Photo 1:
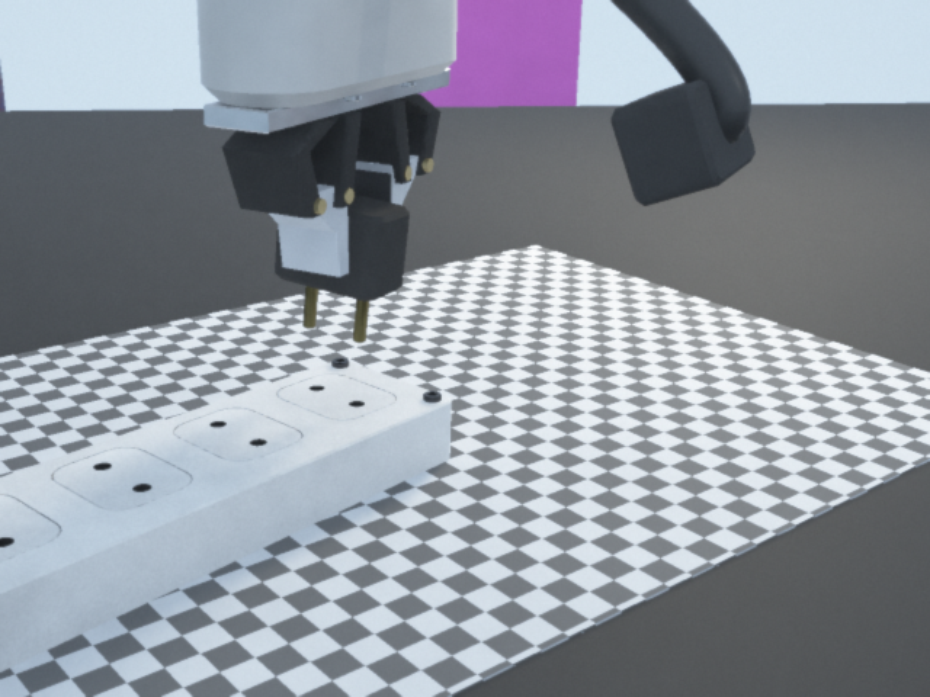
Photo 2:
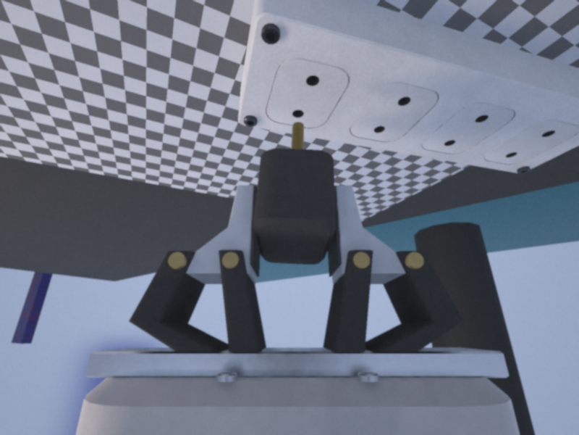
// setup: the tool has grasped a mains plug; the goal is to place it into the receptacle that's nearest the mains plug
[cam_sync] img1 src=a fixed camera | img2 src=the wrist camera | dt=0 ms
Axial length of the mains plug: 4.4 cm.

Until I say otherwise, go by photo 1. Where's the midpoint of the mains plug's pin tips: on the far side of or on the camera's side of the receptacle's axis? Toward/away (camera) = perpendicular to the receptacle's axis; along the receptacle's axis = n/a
far side
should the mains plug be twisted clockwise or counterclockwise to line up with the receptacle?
clockwise
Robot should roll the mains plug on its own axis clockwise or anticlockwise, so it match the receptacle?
clockwise
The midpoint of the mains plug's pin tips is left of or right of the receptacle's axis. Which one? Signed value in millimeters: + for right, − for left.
-0.6
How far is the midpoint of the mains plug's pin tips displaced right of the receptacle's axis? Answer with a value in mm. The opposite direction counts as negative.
-0.6
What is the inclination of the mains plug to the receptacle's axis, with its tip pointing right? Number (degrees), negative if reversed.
-5.4
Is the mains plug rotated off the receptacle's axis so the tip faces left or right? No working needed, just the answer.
left
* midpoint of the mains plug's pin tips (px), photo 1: (333, 334)
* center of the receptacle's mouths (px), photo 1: (336, 395)
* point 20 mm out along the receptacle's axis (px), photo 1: (335, 338)
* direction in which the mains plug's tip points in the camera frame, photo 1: [-0.12, 0.93, 0.34]
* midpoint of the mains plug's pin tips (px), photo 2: (297, 142)
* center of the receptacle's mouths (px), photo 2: (304, 98)
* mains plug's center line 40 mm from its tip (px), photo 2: (293, 235)
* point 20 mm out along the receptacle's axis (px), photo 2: (306, 138)
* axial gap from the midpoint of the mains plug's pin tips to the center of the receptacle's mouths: 19.9 mm
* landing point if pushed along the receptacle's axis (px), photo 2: (296, 103)
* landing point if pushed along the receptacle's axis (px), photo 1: (334, 391)
